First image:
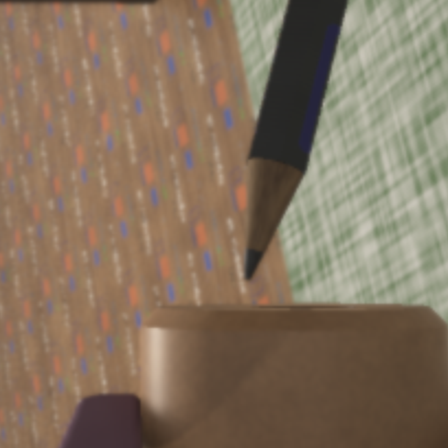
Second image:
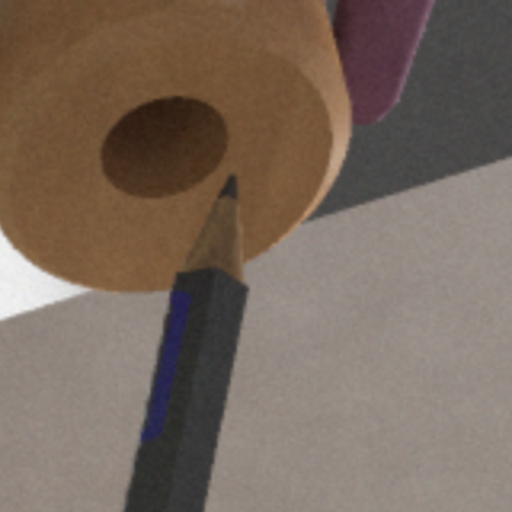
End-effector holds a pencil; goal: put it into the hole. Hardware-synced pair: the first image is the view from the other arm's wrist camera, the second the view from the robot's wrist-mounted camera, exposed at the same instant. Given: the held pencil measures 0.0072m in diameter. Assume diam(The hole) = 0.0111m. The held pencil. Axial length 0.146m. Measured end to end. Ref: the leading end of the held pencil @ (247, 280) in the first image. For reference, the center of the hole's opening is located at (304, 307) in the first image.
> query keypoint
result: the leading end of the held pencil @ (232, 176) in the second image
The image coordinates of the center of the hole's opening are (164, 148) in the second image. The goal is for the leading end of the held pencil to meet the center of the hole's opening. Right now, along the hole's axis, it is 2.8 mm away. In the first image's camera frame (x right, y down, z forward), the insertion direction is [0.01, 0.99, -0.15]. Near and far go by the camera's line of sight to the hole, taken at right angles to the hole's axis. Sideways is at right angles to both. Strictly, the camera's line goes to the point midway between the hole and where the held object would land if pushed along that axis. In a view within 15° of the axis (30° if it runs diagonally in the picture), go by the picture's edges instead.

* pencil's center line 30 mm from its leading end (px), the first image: (312, 19)
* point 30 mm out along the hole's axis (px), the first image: (297, 21)
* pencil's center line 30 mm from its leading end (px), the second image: (171, 468)
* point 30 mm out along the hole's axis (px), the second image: (213, 409)
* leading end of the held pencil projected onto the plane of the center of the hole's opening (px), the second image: (228, 154)
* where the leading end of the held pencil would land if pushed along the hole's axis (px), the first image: (247, 307)
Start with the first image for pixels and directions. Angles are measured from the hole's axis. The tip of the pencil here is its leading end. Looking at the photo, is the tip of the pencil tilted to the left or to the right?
To the left.
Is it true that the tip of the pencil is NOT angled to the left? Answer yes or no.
no
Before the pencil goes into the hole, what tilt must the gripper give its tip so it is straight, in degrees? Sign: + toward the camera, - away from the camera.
-11°
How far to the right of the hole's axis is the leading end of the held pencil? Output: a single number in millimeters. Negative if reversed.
-6
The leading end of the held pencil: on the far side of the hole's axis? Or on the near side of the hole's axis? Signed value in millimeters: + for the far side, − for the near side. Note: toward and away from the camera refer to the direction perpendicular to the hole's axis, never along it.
0
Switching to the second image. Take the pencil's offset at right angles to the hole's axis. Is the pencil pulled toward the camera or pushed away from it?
pushed
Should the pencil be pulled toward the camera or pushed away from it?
pulled
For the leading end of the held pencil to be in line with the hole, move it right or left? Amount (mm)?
left, 5 mm
